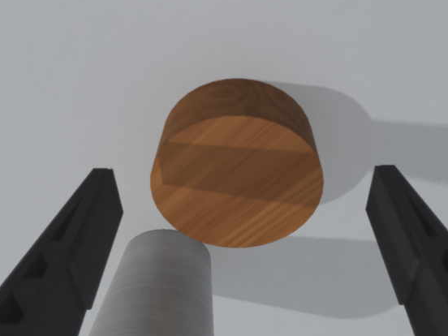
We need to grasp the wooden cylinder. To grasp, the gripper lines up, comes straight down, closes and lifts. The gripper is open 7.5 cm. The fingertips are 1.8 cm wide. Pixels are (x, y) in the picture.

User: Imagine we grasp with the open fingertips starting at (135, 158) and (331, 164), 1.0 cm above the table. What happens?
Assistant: It's held firmly, and lifts cleanly.
